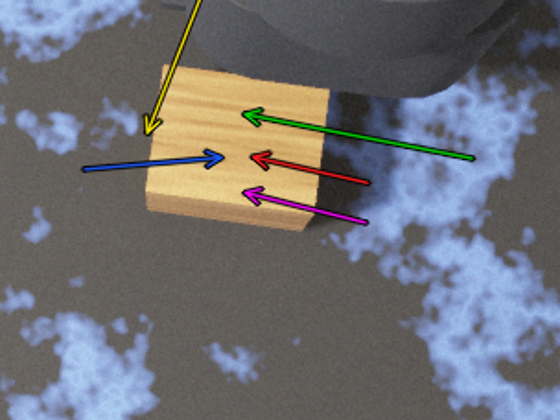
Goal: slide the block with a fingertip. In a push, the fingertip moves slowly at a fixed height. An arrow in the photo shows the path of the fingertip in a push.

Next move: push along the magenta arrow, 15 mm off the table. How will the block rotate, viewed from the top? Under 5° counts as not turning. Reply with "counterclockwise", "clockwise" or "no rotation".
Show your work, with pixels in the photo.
The push goes from (366, 222) to (245, 192).
In the photo, it goes mostly left.
The center of mass is at (235, 150).
The push's line passes below the center of mass.
Pushing left, below the center of mass, turns it clockwise.
Answer: clockwise
